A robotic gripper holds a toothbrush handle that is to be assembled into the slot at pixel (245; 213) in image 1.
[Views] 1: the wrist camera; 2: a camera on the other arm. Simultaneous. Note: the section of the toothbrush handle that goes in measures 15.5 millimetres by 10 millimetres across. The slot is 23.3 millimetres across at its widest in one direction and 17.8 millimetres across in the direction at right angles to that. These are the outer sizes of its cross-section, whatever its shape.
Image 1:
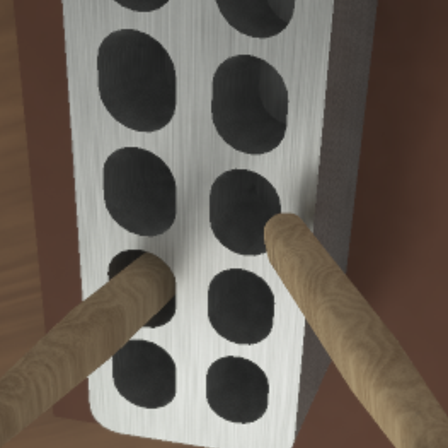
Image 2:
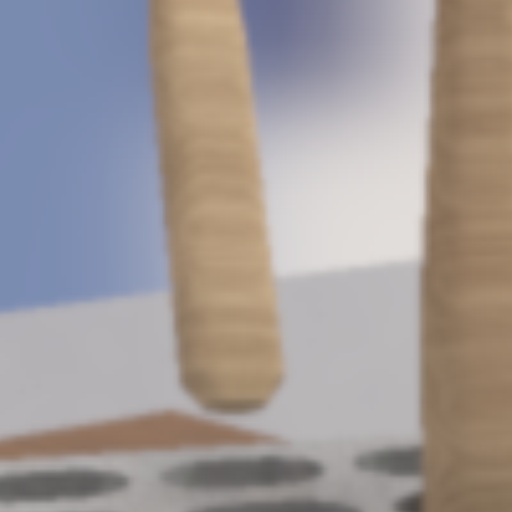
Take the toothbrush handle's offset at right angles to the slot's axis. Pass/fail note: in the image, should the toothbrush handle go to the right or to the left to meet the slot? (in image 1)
To the left
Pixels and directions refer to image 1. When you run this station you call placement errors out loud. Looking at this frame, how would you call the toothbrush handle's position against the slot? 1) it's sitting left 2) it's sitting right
2
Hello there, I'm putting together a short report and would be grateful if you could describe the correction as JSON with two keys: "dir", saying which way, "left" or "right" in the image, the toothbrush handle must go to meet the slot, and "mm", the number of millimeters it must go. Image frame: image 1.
{"dir": "left", "mm": 11}
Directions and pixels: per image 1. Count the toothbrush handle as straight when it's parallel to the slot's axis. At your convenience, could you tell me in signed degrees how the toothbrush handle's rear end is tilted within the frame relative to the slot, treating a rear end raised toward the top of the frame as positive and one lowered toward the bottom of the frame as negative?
-7°
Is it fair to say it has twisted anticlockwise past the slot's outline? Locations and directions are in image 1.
Yes
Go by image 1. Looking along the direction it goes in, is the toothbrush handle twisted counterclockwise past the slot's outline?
Yes.
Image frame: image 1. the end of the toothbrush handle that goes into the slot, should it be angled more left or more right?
right
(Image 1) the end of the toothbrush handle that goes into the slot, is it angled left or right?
left
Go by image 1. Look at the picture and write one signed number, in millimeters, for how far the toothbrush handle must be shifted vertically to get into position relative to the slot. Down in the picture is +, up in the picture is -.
-3 mm
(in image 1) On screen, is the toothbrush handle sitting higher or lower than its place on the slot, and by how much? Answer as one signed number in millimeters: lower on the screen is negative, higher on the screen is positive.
-3 mm
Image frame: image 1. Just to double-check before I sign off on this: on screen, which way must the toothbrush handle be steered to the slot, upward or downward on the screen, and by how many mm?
Upward, 3 mm
